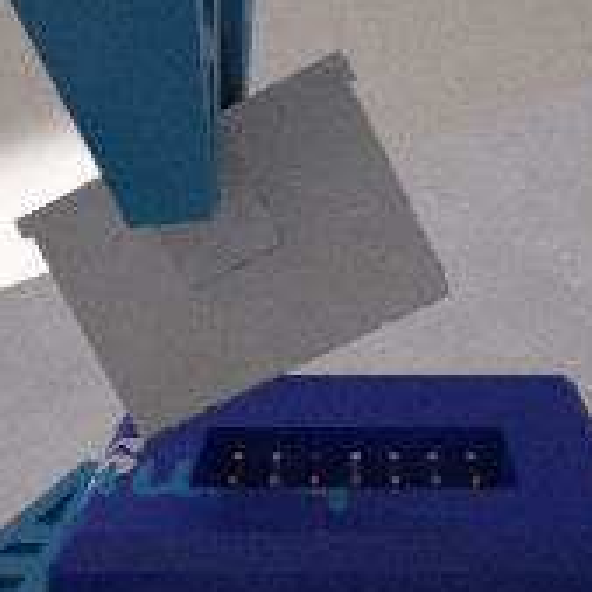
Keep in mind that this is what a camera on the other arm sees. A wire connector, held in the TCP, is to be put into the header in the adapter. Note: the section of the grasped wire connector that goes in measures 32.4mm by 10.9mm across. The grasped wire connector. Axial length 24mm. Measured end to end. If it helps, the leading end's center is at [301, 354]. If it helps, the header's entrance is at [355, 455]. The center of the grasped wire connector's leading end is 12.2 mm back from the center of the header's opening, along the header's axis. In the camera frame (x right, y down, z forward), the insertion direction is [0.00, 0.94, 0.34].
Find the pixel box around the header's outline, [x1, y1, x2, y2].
[188, 426, 521, 488]
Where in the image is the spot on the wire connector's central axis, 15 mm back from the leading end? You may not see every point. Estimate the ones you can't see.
[230, 219]
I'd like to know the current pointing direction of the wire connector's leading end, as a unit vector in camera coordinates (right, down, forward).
[0.45, 0.89, 0.09]
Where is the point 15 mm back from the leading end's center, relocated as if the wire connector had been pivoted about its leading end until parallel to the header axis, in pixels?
[297, 210]
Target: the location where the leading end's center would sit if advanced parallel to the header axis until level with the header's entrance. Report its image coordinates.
[303, 460]
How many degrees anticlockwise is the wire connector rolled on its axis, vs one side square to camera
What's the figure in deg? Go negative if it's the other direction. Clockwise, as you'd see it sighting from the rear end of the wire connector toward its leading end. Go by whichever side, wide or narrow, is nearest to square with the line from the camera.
-13
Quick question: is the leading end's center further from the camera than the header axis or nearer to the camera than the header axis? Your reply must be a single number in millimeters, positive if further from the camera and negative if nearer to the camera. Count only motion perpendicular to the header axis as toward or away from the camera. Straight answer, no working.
-1
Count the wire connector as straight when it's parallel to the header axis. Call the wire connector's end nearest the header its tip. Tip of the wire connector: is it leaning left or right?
Right.
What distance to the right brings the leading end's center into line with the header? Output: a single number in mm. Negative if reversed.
5
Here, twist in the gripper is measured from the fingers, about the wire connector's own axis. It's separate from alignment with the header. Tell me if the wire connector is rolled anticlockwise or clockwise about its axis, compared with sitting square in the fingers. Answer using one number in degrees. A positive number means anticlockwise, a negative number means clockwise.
3
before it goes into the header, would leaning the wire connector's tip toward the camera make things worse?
yes
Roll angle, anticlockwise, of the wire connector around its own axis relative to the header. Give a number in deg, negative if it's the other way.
-1
